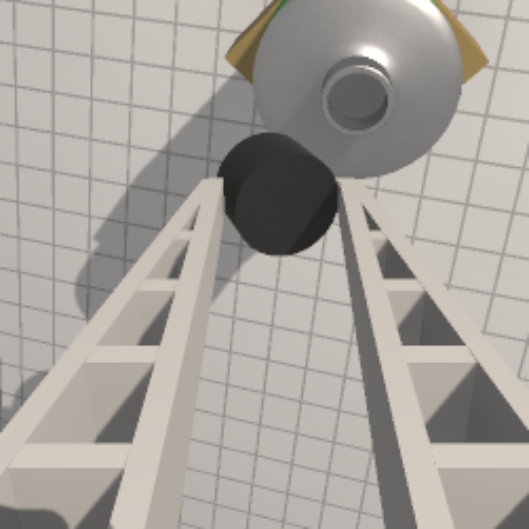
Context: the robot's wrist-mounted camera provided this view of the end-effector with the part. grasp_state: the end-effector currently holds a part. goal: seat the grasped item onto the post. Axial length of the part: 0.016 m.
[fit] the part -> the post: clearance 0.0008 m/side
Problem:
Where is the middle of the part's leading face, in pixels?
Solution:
(264, 181)
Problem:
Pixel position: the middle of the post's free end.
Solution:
(357, 102)
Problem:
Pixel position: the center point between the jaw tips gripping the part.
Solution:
(281, 195)
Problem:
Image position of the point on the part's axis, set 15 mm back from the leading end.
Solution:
(287, 205)
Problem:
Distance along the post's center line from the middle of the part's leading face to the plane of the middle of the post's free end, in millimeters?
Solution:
13.9 mm
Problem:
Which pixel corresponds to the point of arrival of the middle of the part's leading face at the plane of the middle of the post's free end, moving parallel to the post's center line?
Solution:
(270, 158)
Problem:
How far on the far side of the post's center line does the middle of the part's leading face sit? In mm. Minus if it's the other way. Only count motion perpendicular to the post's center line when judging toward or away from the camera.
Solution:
17.0
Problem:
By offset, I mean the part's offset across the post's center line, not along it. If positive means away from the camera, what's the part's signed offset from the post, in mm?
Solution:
+17.0 mm
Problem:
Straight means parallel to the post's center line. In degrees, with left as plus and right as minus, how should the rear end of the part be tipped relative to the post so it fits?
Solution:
+25°
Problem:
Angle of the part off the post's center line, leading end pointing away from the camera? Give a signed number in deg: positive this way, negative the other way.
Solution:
5
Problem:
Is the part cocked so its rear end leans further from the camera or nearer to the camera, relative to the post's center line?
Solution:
nearer
